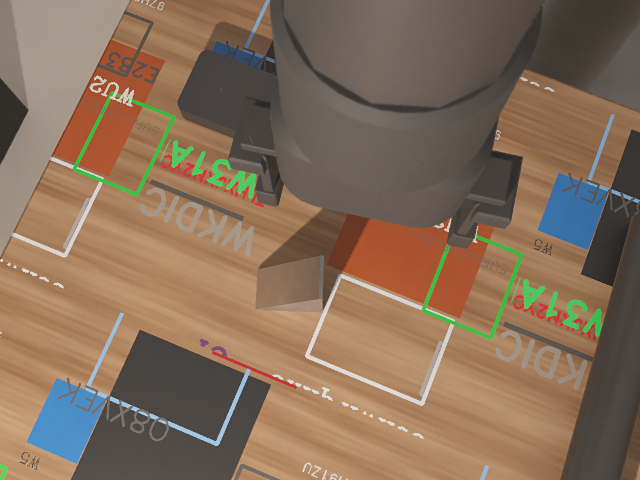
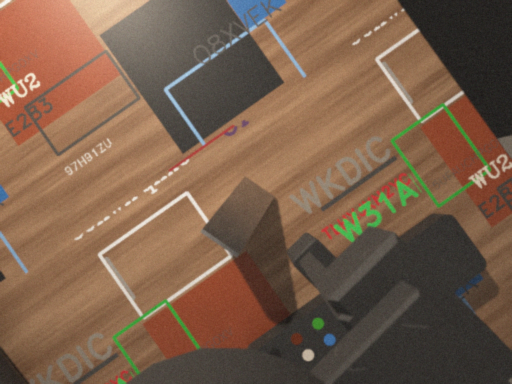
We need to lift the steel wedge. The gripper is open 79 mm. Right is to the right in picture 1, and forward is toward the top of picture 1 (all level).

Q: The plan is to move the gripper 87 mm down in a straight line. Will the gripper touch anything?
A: No
